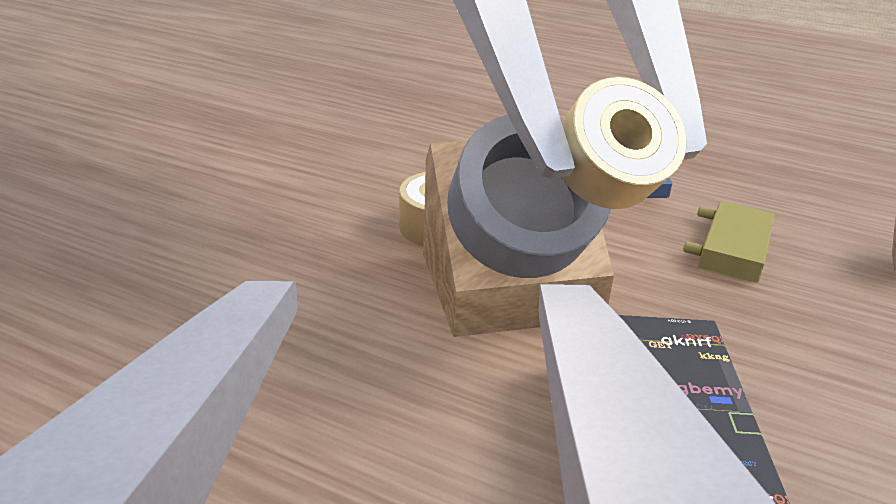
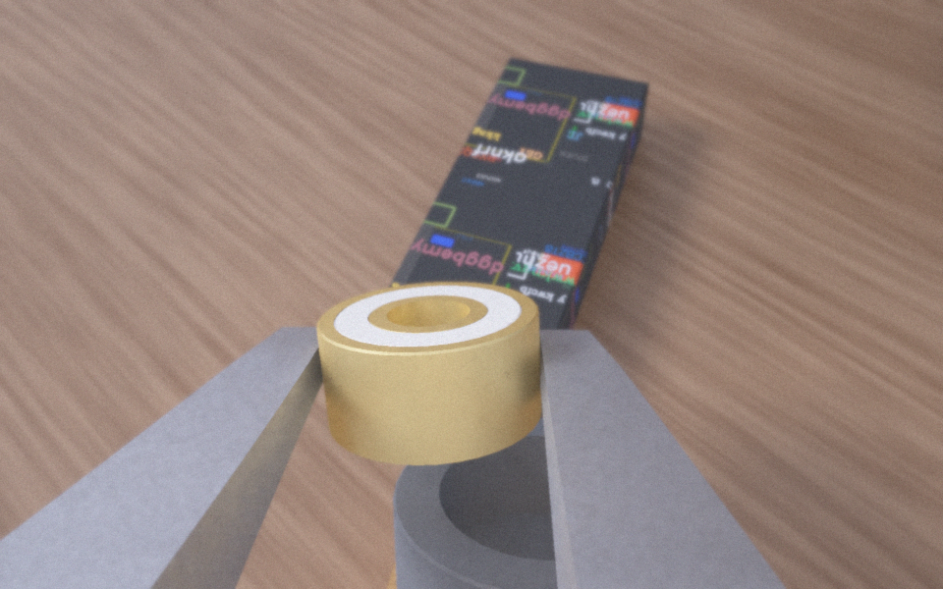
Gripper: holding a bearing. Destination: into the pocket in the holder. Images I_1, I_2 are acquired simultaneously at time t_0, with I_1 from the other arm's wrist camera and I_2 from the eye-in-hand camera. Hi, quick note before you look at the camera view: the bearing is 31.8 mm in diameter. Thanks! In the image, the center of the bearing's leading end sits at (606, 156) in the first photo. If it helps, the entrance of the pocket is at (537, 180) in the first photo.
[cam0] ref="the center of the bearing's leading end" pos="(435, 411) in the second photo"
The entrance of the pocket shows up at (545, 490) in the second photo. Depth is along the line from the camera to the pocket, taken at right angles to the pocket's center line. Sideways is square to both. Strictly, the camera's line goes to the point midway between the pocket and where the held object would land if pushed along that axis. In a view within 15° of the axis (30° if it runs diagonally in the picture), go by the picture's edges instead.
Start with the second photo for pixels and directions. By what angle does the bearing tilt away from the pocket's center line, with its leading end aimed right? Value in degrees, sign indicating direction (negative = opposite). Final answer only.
3
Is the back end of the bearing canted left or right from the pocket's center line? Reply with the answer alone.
Left
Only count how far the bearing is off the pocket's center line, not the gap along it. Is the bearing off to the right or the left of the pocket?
It's off to the left.
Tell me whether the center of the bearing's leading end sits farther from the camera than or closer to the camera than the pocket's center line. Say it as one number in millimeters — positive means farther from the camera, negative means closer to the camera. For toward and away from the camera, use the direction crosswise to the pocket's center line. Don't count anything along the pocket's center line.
1.7
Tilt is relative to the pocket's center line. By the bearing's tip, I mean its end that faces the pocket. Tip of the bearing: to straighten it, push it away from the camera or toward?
Away
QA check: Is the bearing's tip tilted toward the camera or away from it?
The tip is tilted 3° toward the camera.
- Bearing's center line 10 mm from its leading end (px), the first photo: (621, 139)
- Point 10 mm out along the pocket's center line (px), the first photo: (546, 163)
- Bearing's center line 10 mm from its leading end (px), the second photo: (430, 349)
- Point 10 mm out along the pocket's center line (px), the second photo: (547, 432)
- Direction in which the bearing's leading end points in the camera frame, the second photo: [0.06, 0.96, 0.29]
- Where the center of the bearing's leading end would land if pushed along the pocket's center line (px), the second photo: (437, 482)
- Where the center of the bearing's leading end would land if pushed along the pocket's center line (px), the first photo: (591, 177)
